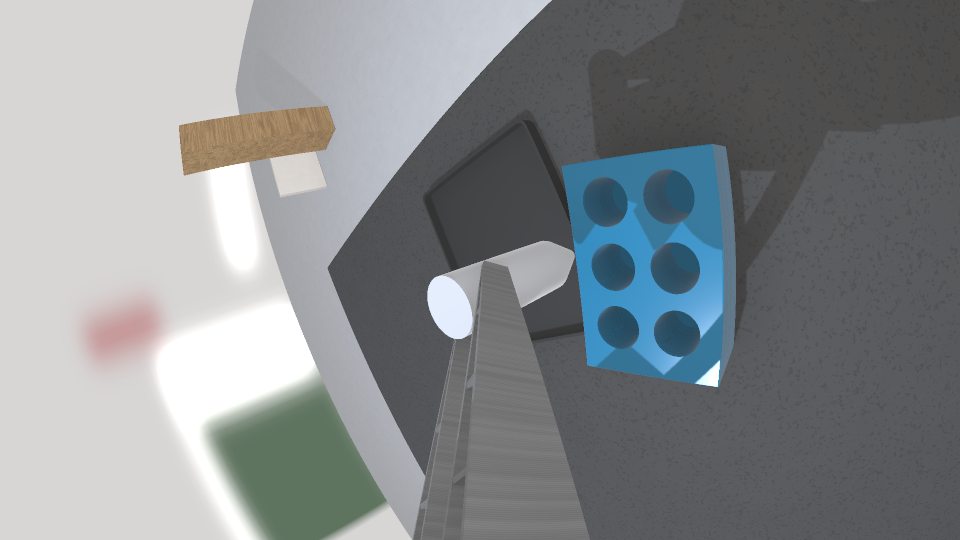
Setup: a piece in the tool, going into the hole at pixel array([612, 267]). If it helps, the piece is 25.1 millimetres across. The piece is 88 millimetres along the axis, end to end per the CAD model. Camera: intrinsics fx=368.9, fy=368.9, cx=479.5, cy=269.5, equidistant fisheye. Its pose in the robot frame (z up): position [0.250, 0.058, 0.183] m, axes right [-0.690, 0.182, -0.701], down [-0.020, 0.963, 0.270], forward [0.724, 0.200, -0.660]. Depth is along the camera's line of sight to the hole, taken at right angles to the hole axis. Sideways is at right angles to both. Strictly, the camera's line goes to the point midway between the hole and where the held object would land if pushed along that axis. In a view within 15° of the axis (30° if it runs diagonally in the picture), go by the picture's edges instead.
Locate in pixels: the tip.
(569, 255)
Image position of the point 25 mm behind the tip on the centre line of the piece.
(544, 266)
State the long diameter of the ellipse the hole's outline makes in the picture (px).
49 px
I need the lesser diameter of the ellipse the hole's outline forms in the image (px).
42 px
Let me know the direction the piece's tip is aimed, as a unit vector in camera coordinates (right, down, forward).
[0.69, -0.25, 0.68]
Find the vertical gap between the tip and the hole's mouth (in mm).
10.7 mm
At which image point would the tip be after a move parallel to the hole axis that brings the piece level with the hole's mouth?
(579, 250)
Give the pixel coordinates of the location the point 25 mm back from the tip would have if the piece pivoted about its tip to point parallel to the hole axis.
(543, 267)
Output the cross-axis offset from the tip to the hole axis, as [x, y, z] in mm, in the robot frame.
[-20.1, 9.4, 0.0]
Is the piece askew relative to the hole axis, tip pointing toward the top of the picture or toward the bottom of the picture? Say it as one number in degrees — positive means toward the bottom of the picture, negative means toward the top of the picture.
1
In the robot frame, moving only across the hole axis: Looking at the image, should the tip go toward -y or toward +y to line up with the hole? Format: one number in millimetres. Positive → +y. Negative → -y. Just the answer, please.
9.4
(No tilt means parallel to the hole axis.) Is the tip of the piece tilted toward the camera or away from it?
away
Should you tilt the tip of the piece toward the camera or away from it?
toward
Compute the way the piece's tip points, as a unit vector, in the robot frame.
[0.02, 0.02, -1.00]
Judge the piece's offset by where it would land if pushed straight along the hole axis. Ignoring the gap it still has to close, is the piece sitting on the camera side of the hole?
No
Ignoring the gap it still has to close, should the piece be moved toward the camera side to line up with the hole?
Yes
